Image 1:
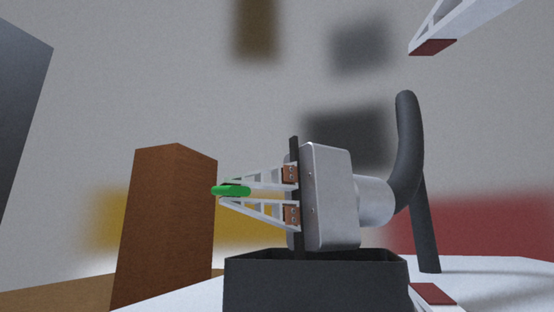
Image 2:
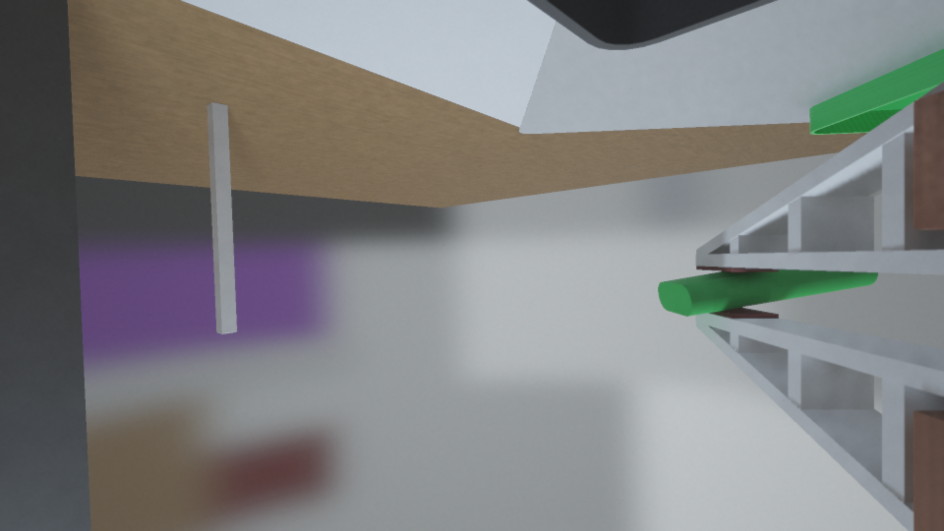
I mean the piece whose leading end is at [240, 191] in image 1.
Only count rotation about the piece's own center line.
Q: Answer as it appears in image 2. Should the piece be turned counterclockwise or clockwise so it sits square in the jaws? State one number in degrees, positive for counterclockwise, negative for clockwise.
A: 0
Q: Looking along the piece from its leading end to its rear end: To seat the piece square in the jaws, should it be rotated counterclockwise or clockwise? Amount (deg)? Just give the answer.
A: 0°
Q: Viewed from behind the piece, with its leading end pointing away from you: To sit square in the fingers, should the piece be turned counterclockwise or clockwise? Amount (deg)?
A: 0°
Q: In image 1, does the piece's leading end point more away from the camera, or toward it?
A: Toward
